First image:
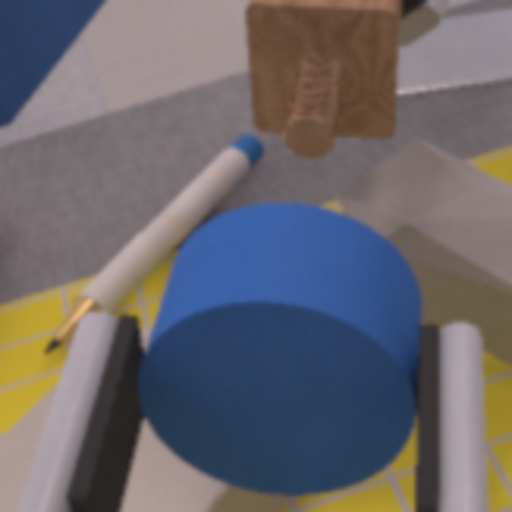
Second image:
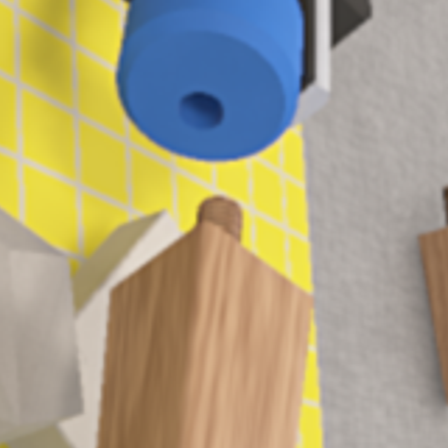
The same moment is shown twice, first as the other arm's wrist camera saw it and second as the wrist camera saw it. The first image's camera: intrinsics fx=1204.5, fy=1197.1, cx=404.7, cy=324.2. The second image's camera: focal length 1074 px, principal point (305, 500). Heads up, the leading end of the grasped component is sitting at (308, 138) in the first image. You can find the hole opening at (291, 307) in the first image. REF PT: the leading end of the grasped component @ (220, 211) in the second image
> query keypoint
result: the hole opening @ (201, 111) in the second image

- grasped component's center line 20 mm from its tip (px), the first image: (323, 70)
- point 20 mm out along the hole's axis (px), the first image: (309, 218)
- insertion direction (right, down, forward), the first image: [-0.06, 0.67, -0.74]
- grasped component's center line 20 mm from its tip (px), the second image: (211, 302)
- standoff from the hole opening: 29.9 mm
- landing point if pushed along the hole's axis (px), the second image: (232, 92)
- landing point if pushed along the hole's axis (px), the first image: (281, 264)
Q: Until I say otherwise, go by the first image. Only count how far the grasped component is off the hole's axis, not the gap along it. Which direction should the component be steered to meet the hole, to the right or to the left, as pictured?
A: It should be steered to the right.
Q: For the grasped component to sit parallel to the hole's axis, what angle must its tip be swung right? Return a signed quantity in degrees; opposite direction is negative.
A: 0
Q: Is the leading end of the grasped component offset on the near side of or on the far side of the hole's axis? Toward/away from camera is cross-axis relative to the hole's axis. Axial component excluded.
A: near side
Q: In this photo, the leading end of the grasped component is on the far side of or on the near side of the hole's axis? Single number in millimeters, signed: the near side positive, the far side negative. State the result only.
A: 7.0
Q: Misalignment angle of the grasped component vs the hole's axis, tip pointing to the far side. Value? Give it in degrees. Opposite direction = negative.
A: 0
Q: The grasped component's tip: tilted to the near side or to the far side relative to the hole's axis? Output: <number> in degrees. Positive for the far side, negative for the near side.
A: 0
